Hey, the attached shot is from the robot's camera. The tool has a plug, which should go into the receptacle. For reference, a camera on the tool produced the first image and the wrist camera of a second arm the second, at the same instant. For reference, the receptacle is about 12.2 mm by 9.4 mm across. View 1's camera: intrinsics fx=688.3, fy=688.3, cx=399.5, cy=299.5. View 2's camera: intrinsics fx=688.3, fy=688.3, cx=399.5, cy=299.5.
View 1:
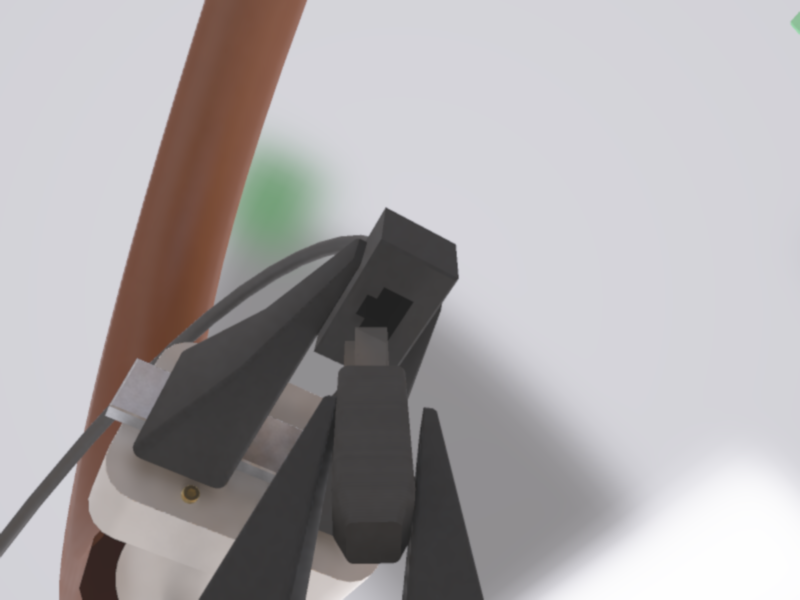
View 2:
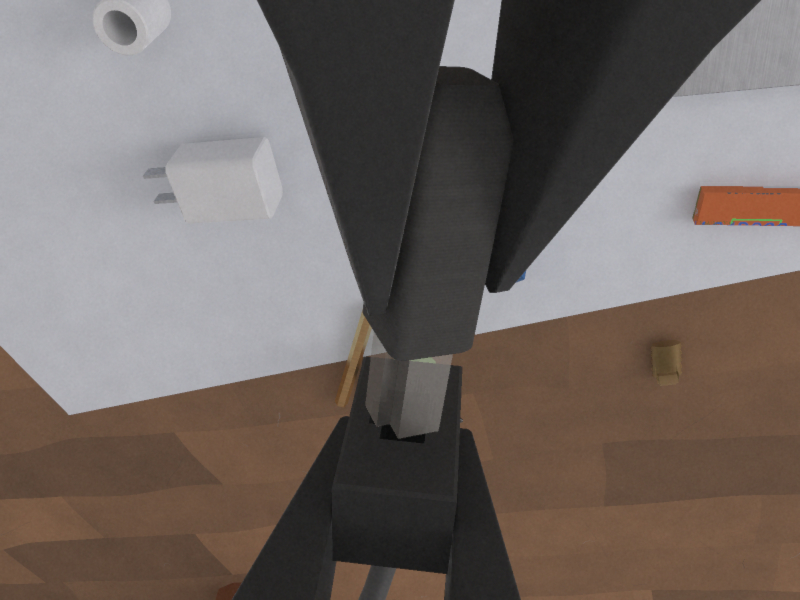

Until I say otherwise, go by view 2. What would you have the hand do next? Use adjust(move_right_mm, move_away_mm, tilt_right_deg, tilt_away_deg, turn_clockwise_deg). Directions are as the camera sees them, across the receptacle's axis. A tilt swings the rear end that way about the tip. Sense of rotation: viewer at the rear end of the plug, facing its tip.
adjust(0.3, 5.7, -4, -2, 28)
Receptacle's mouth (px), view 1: (385, 315)
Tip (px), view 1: (371, 349)
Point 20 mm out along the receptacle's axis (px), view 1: (379, 370)
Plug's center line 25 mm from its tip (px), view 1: (372, 427)
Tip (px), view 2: (403, 411)
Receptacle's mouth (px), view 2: (405, 415)
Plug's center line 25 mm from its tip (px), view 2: (424, 270)
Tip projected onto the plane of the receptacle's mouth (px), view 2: (401, 439)
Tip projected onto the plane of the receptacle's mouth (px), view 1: (372, 334)

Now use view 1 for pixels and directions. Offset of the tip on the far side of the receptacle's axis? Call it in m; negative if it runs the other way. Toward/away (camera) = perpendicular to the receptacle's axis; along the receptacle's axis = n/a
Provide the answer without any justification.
0.005

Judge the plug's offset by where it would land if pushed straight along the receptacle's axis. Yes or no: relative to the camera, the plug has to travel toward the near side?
Yes
